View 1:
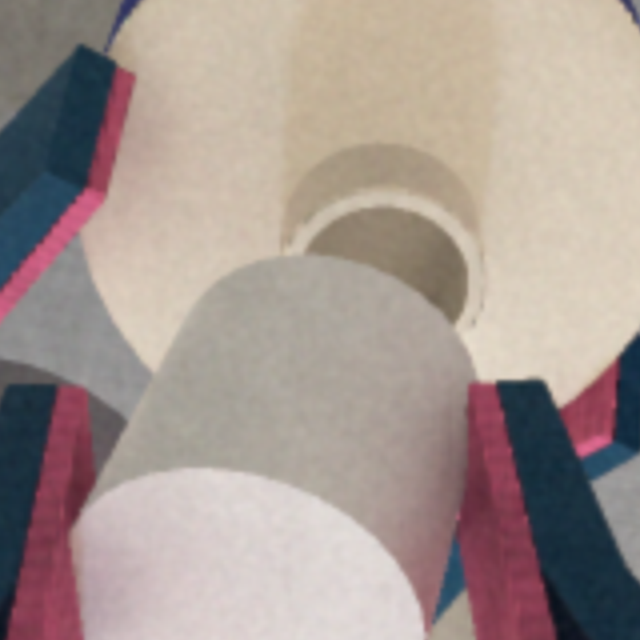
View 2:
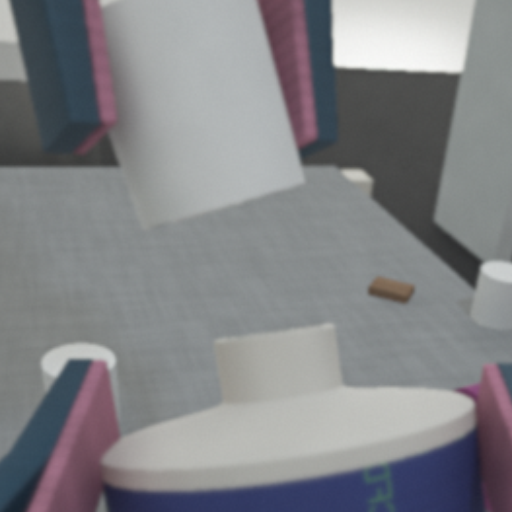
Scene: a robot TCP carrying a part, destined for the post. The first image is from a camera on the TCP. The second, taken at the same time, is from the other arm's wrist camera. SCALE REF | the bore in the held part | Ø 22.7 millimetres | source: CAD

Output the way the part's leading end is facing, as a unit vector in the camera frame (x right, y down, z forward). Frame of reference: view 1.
[0.19, -0.65, 0.74]

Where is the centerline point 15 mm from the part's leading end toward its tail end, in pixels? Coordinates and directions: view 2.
[194, 110]

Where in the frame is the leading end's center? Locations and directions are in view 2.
[224, 207]

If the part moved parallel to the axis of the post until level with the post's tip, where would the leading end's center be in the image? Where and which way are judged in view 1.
[329, 278]

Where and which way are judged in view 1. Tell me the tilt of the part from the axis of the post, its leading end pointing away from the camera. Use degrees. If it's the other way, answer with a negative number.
-3.5

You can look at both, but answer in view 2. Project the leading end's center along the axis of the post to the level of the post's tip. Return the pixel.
[244, 336]

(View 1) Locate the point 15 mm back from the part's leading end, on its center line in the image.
[285, 499]

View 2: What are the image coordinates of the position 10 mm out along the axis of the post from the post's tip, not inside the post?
[265, 272]

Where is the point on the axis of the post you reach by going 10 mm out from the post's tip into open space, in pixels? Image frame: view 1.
[384, 337]

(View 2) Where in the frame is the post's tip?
[273, 331]

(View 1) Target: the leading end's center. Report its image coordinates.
[326, 391]

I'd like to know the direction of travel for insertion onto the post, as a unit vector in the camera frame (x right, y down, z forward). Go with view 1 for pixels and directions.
[-0.01, -0.61, 0.79]

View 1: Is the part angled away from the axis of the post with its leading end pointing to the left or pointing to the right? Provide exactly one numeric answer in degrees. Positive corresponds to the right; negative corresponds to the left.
11.8

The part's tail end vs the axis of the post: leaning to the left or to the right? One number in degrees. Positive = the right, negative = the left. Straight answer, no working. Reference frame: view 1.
-11.8

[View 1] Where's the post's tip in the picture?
[382, 286]
